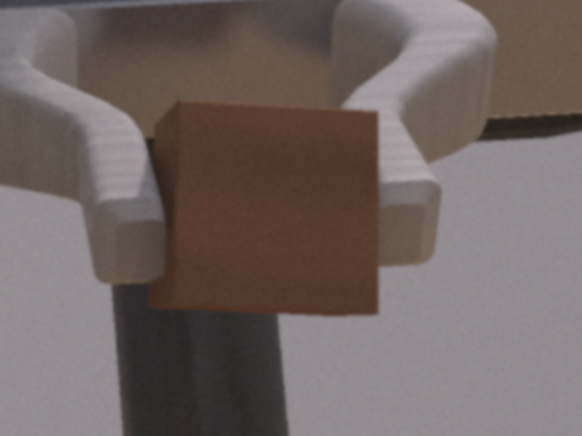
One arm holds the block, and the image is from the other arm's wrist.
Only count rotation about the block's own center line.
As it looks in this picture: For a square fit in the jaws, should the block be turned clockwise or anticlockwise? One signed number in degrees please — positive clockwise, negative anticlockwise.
-6
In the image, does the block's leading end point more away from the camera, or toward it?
Toward
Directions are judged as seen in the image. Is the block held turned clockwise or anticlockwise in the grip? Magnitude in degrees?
Clockwise, 6°
